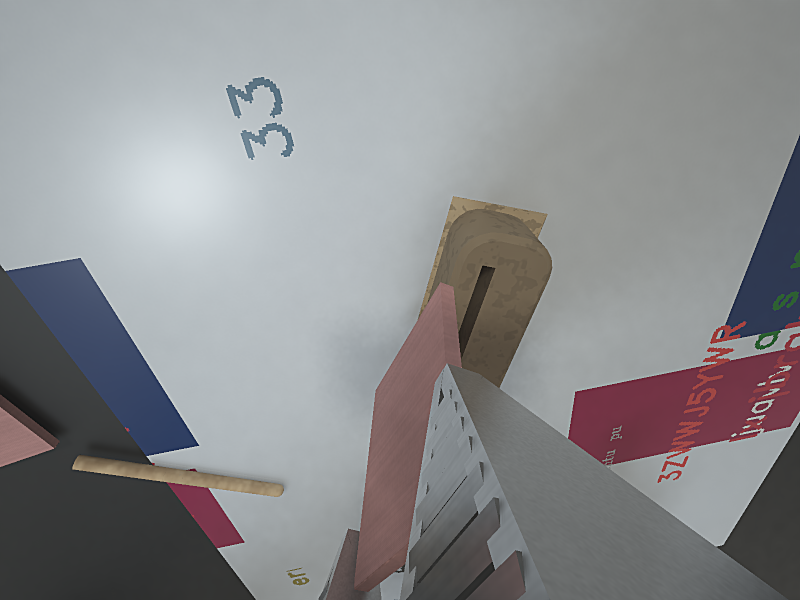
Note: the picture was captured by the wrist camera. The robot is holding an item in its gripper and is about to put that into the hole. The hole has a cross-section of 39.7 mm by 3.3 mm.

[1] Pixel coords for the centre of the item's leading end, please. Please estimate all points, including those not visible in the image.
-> (409, 344)
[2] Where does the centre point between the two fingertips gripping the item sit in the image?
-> (399, 469)
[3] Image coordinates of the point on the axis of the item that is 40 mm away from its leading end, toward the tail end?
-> (403, 529)
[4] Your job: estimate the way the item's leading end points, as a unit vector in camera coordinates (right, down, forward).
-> [0.04, -0.64, 0.77]
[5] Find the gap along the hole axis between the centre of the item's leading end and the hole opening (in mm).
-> 10.3 mm
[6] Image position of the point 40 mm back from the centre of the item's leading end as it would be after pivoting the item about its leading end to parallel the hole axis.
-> (415, 506)
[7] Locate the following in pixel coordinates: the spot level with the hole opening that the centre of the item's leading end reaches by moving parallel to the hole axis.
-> (408, 321)
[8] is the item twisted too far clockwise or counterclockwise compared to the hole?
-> clockwise
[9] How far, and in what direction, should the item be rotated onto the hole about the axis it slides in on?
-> 10 degrees counterclockwise
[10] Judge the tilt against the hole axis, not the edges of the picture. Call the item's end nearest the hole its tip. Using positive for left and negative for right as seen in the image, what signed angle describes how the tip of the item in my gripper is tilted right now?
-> -4°
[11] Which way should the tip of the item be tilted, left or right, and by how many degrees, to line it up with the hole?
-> Left, 4 degrees
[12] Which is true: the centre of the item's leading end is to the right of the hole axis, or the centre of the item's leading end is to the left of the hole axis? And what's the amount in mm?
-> left, 14.0 mm
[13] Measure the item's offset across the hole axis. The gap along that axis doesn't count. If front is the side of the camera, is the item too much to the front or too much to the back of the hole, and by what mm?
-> Too much to the front, 6.3 mm.
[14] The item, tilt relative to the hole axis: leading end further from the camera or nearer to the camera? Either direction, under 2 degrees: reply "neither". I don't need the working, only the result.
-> nearer
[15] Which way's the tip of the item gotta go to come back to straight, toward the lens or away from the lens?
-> Away
